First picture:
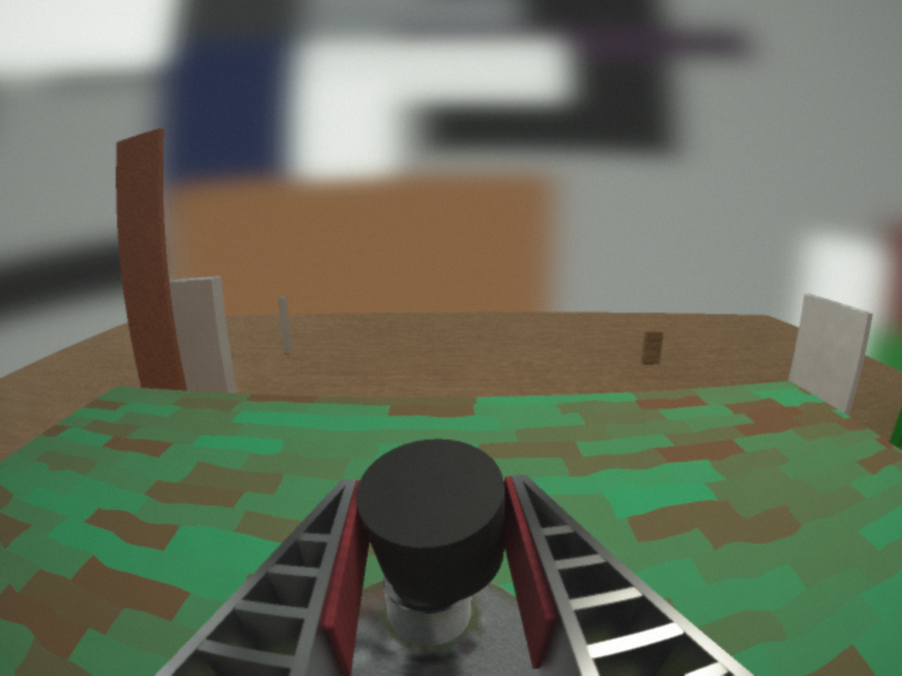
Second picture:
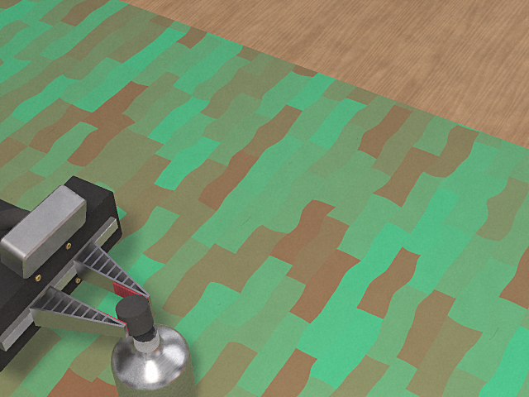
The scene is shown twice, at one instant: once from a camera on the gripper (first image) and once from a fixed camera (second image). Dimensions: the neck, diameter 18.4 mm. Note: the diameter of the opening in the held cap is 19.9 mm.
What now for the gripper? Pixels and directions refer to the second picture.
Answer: Swing the held cap's rear end 4° to the right and 11° toward the viewer, pivoting on its lower end. Shift the held cap 4 mm to the right. Then guide it straight on.
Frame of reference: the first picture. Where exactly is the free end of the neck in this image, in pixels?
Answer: (427, 578)
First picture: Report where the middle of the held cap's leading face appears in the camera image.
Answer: (441, 550)
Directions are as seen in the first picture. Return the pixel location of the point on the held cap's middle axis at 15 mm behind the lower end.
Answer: (431, 500)
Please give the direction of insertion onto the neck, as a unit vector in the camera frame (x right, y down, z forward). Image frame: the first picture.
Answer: [0.01, 0.96, 0.27]
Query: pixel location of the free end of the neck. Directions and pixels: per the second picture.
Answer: (144, 332)
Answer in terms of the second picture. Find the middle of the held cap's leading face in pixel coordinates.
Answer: (137, 324)
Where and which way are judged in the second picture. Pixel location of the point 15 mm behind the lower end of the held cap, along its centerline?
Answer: (132, 309)
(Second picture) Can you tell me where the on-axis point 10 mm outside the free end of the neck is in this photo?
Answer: (143, 323)
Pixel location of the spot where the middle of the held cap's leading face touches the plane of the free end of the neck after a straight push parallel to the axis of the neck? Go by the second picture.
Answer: (139, 333)
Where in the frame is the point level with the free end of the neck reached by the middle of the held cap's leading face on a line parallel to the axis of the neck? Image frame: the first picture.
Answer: (442, 586)
